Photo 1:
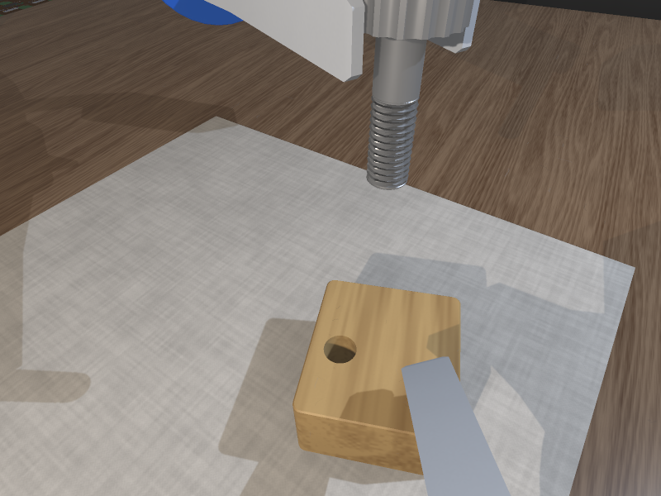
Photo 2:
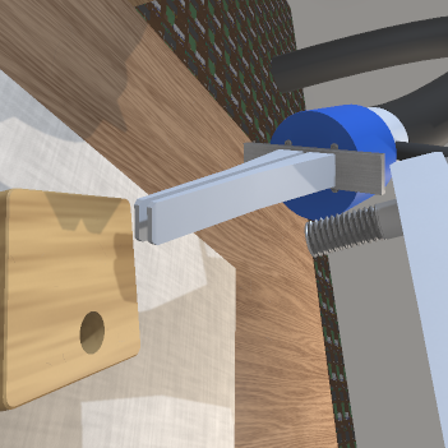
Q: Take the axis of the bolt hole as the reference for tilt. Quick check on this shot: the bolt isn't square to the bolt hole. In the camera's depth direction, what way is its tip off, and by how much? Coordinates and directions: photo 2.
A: Away from the camera, 2.1°
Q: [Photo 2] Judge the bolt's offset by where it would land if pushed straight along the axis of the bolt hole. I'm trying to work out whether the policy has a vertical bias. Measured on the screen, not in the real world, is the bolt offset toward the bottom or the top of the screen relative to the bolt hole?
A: Top
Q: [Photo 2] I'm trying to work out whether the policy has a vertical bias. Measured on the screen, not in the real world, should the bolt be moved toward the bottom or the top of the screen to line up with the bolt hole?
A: Bottom
